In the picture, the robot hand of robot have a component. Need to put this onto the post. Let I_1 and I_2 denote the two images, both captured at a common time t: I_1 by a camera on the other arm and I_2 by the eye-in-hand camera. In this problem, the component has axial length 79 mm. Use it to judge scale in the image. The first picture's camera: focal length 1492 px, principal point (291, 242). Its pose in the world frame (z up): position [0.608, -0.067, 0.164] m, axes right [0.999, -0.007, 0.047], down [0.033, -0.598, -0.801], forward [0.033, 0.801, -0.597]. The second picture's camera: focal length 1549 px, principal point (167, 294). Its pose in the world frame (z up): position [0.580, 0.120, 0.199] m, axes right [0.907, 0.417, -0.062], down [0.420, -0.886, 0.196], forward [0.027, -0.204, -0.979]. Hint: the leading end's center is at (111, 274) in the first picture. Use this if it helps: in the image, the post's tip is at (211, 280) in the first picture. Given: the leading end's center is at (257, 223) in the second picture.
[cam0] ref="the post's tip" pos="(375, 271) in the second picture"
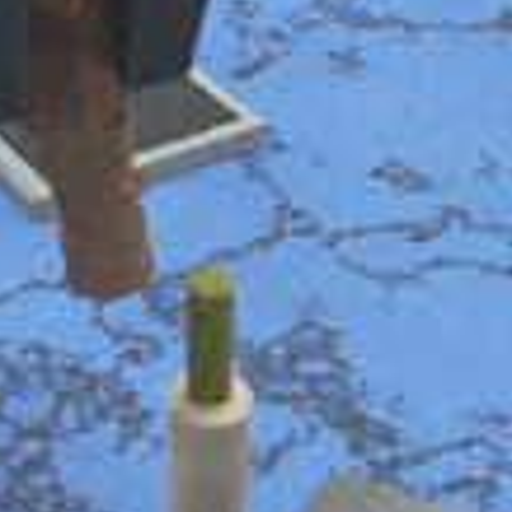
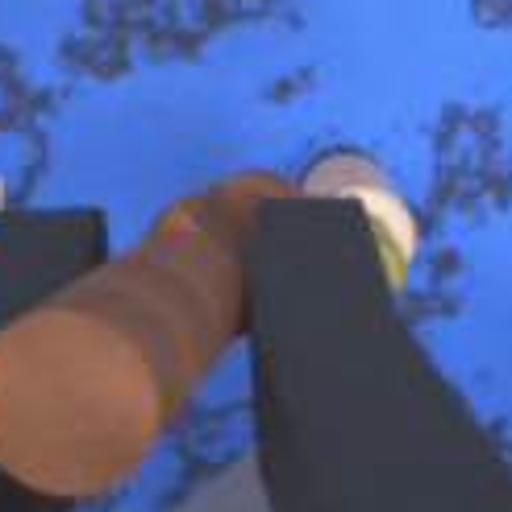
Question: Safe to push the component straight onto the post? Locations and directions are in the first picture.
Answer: No. Swing the component's tail end 8 deg right, pivoting on its leading end. Shift the component 13.8 mm right. Then slide it straight on.
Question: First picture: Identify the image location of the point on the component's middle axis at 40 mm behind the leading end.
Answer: (59, 27)
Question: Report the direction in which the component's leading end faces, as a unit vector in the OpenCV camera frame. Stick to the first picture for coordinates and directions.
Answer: [0.08, 0.77, 0.63]
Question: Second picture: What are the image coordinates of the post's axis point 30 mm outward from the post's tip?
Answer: (398, 332)
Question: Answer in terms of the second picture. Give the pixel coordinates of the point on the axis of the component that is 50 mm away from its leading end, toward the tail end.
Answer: (164, 310)
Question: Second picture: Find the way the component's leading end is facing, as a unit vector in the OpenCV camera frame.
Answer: [0.20, -0.18, 0.96]
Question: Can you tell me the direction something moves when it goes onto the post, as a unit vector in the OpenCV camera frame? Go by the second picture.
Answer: [0.06, -0.20, 0.98]
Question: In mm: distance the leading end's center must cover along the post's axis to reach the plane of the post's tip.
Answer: 0.9 mm
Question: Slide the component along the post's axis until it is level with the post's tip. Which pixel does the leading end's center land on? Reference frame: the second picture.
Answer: (257, 222)
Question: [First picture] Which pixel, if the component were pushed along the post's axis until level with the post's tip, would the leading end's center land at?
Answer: (112, 279)
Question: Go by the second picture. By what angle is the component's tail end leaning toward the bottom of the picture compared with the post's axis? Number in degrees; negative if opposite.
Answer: -1
